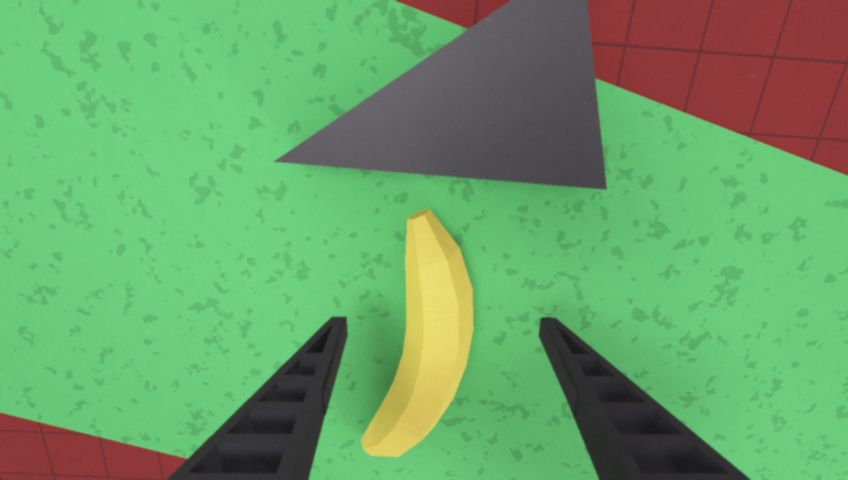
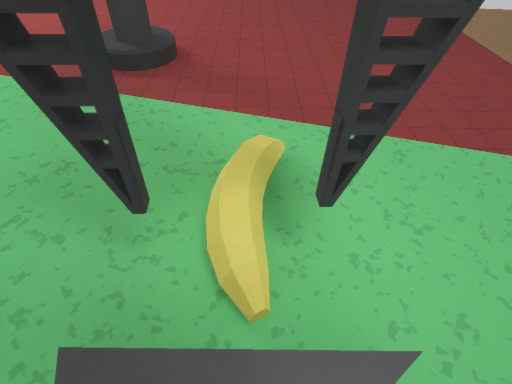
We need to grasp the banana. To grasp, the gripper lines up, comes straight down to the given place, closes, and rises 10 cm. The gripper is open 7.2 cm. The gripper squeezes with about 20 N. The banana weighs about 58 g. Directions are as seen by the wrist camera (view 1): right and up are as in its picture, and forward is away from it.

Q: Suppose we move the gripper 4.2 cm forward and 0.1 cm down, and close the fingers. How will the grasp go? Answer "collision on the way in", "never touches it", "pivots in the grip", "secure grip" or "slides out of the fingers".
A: secure grip

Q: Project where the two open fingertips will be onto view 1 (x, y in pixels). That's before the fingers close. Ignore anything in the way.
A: (361, 312) and (516, 312)
